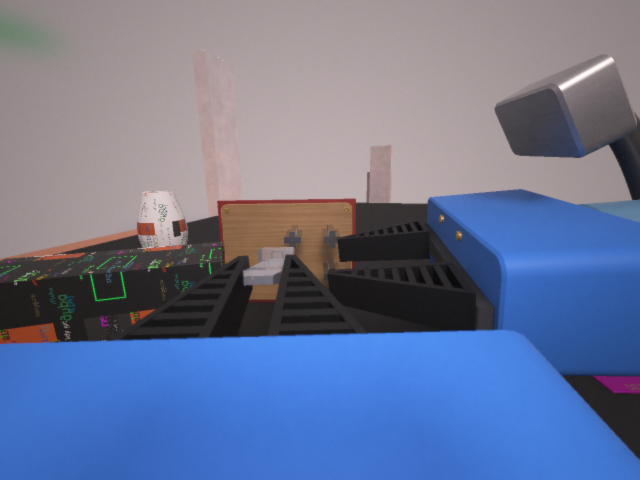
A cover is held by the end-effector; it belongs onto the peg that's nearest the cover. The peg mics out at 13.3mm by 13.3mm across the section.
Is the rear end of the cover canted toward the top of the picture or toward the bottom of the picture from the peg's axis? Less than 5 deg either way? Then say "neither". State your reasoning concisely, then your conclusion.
Leading end at [278, 263]
50 mm back along its center line: [262, 276]
If it were straight, that would be at [263, 302]
The difference has a component of 24.5 px toward the top of the picture
At about 2.37 px/mm, that's 24.5 / 2.37 = 10.3 mm
Its rear end leans asin(10.3 / 50) = 12° that way, so its leading end points toward the bottom of the picture
Final answer: up
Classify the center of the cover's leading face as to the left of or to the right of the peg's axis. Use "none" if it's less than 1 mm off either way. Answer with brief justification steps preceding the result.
Leading end at [278, 263], peg at [292, 240]
Gap along the axis ≈ 62.1 mm
Pushed straight on, it lands at [288, 238]
Its miss has a component of 4.0 px to the left
Scale that way ≈ 1.29 px/mm
Offset = 4.0 / 1.29 = 3.1 mm
Final answer: left
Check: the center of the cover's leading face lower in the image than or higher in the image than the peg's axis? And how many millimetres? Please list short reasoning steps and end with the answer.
Leading end at [278, 263], peg at [292, 240]
Gap along the axis ≈ 62.1 mm
Pushed straight on, it lands at [288, 238]
Its miss has a component of 1.2 px toward the top of the picture
Scale that way ≈ 1.25 px/mm
Offset = 1.2 / 1.25 = 1.0 mm
Final answer: 1.0 mm higher
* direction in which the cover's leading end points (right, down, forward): [-0.02, -0.02, 1.00]
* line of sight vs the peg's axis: 14 deg
